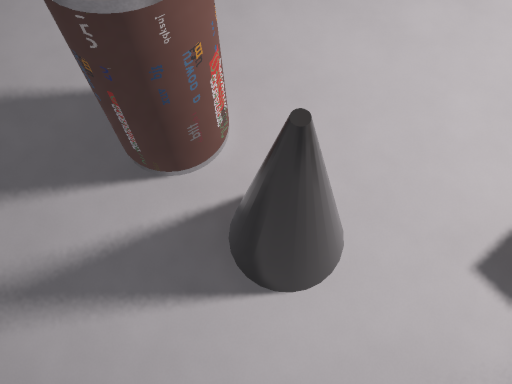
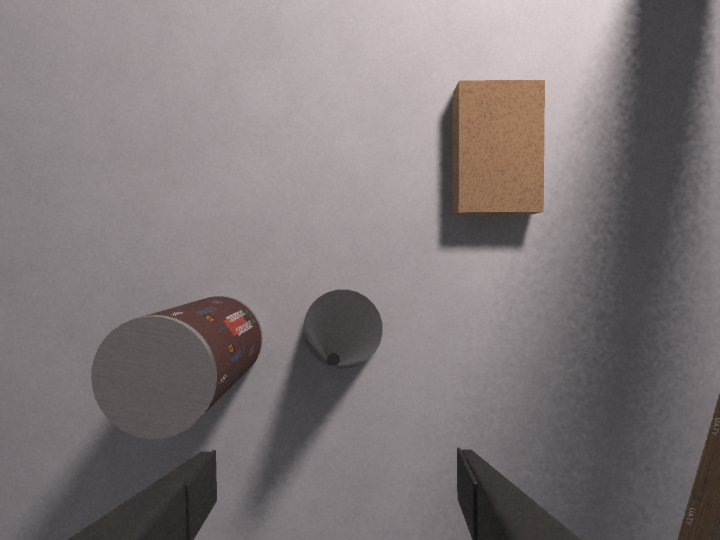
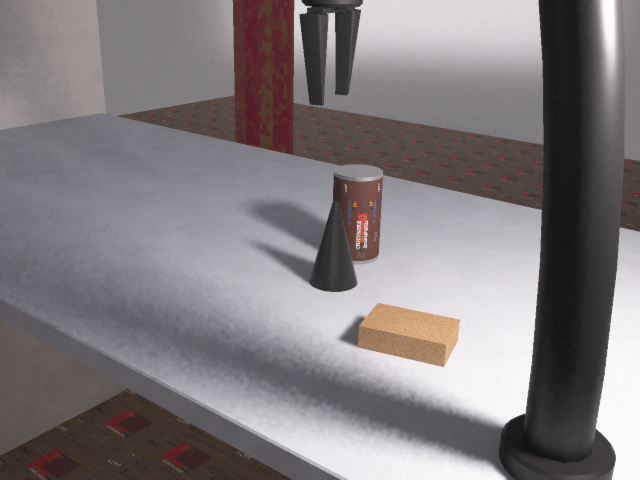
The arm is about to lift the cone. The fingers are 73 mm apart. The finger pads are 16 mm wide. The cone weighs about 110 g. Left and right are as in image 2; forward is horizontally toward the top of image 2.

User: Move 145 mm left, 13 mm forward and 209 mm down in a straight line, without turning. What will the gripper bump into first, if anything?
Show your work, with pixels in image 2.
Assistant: Path of the gripper's tip: (336, 474) to (155, 326)
Height above the table: 233 mm to 24 mm
After 136 mm, a finger hits the can at (134, 380).
Answer: The can
